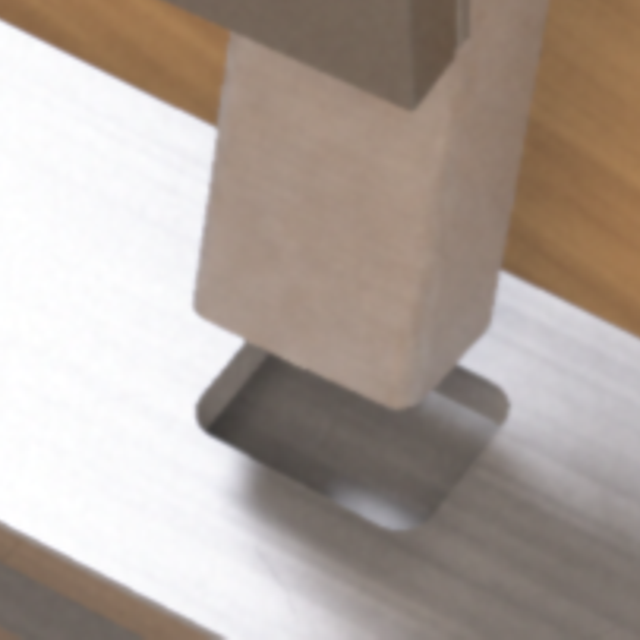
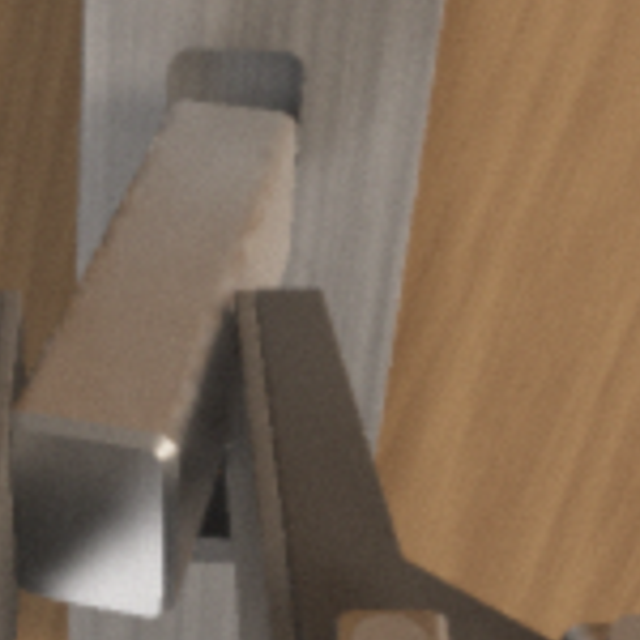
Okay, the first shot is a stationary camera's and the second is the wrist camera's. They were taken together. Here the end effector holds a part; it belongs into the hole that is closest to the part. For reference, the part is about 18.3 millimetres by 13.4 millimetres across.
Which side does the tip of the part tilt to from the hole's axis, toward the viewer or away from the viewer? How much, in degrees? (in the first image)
Toward, 12°
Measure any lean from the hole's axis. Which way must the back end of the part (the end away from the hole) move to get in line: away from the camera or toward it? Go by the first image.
Toward it
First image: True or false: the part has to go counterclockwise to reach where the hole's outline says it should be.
False.
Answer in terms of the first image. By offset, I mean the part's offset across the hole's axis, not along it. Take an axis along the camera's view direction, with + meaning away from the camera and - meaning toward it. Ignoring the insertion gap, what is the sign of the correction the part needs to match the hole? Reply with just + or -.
-
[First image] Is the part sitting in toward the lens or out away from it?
out
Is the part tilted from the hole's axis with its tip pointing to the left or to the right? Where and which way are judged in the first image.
Left
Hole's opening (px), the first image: (352, 409)
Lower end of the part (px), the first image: (340, 323)
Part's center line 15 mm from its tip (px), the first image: (367, 156)
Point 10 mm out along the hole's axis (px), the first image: (351, 323)
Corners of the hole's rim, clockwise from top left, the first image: (293, 281), (524, 397), (412, 541), (178, 421)
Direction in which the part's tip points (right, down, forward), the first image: [-0.18, 0.82, 0.55]
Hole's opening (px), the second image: (231, 131)
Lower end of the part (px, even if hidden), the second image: (231, 180)
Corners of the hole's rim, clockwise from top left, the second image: (168, 47), (307, 51), (290, 210), (159, 206)
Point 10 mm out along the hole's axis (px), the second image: (237, 176)
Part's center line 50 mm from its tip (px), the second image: (105, 483)
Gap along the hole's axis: 8.7 mm
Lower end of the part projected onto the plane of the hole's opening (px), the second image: (226, 141)
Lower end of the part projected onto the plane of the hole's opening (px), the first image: (340, 397)
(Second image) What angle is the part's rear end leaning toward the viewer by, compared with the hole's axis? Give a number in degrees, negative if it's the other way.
2
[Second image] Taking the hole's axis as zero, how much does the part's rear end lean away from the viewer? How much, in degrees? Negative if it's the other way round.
-2
